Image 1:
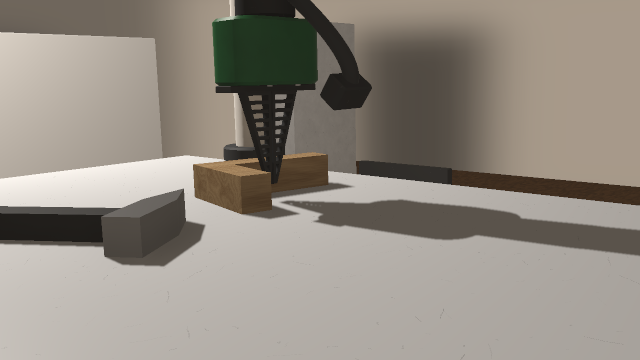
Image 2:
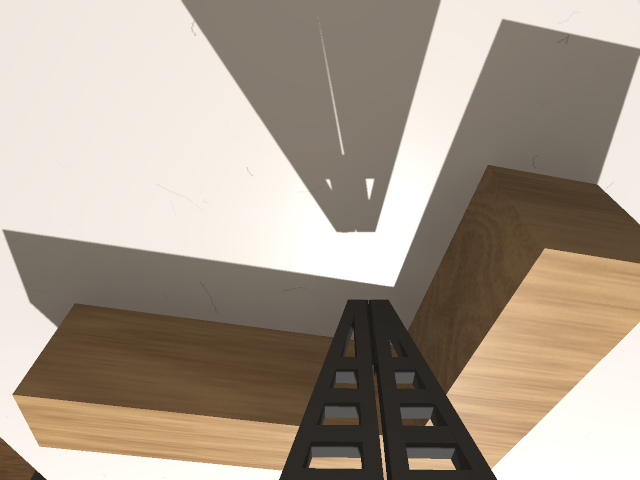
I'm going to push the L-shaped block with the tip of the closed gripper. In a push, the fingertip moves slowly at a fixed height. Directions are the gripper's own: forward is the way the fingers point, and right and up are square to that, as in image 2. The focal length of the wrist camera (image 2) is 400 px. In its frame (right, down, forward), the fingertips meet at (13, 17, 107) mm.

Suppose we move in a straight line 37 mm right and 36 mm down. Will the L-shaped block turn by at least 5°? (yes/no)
yes
